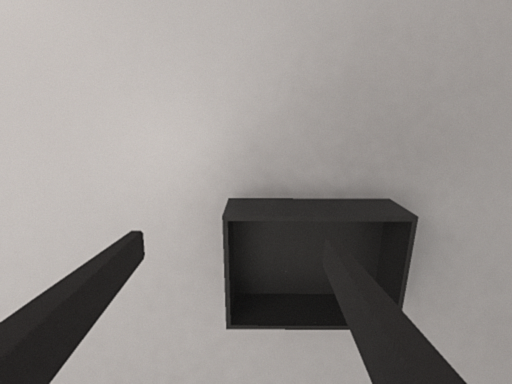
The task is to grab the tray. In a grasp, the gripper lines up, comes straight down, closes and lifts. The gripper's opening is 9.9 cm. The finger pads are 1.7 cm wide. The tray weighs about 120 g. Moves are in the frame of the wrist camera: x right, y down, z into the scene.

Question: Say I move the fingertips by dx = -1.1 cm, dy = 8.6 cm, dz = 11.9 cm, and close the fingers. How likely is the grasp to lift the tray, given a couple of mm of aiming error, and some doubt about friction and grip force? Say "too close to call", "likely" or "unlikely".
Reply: unlikely

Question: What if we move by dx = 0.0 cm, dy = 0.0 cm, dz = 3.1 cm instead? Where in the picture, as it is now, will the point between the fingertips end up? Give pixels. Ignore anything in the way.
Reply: [237, 237]

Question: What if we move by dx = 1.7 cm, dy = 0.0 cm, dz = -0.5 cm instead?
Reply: [265, 249]
